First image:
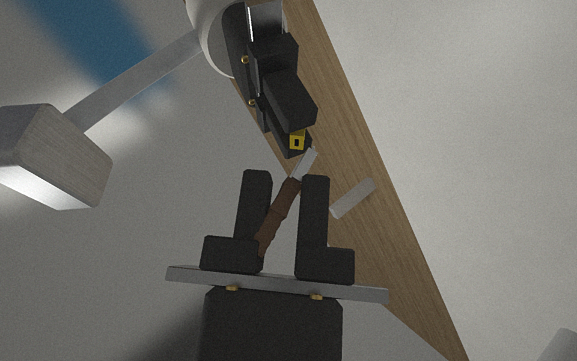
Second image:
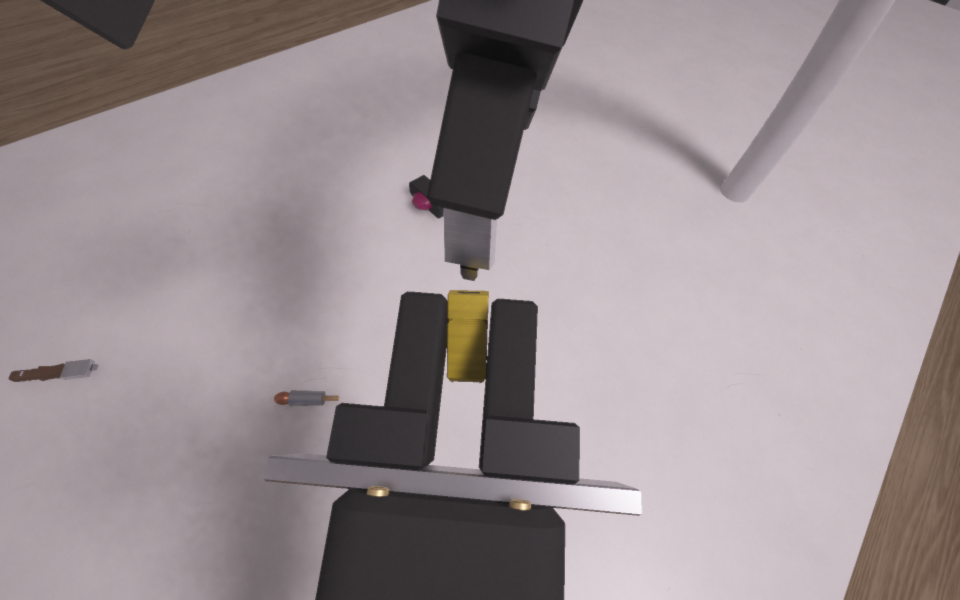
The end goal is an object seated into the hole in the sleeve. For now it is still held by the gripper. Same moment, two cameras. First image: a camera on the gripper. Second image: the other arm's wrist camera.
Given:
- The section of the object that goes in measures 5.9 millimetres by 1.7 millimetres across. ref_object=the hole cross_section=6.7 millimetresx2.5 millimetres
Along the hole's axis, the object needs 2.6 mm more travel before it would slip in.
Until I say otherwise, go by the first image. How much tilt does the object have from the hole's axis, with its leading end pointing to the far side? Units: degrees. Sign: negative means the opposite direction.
-1
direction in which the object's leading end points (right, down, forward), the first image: [0.45, -0.79, 0.42]

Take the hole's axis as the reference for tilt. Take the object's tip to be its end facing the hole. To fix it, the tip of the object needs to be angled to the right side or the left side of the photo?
It needs to be angled to the left side.

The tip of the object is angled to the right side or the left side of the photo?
It is angled to the right side.
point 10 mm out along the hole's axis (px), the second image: (469, 259)
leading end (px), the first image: (312, 147)
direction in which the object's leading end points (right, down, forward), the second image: [-0.03, 0.85, 0.52]

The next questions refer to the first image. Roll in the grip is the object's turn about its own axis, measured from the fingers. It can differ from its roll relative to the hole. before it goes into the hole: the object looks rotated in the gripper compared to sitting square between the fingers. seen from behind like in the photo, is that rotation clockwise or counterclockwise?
clockwise
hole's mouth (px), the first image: (296, 142)

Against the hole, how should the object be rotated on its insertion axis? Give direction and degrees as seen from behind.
Anticlockwise 18°

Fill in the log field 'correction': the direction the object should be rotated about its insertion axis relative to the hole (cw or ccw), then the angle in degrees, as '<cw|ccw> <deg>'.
ccw 18

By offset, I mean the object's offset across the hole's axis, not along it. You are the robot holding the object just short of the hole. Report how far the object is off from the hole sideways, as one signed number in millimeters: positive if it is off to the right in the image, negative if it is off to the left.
+9.3 mm

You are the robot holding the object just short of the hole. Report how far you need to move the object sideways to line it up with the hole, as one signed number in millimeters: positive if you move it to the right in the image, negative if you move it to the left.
-9.3 mm
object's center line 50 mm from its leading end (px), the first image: (269, 226)
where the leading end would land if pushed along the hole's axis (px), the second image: (469, 287)
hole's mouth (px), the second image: (468, 292)
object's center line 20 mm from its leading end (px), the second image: (470, 220)
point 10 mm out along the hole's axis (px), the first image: (294, 157)
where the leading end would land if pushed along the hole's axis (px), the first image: (313, 144)
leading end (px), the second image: (469, 279)

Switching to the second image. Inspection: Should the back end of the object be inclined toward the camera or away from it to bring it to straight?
The back end should be inclined 20° away from the camera.

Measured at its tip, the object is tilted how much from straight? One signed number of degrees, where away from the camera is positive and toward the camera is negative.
+20°
